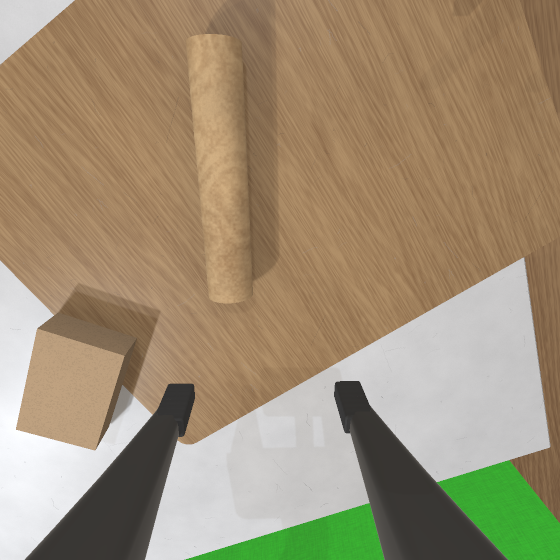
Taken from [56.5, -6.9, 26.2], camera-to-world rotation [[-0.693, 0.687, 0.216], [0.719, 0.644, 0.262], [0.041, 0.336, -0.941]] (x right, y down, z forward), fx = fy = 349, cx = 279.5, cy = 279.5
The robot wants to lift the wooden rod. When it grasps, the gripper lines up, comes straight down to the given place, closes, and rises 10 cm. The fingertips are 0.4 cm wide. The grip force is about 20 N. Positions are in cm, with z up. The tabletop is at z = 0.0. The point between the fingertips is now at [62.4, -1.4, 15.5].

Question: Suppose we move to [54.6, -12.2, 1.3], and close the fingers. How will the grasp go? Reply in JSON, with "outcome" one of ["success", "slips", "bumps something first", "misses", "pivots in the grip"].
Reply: {"outcome": "success"}
